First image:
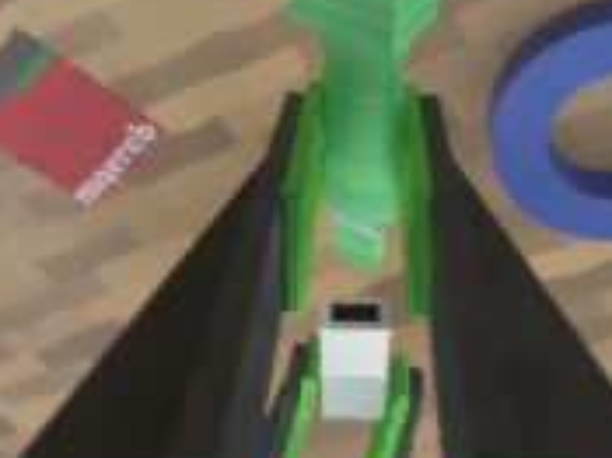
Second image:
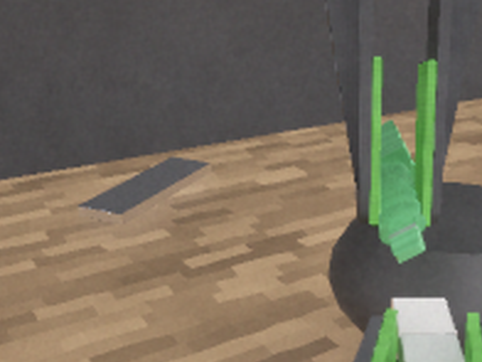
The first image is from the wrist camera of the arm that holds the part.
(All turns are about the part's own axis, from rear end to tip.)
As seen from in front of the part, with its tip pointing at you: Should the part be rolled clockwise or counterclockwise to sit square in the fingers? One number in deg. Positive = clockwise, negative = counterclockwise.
31
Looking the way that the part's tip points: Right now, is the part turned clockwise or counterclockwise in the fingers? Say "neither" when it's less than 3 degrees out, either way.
clockwise
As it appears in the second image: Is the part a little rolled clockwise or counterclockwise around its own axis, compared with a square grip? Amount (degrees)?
31 degrees counterclockwise
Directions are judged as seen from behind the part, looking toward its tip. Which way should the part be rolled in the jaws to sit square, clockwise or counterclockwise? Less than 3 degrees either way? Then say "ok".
counterclockwise
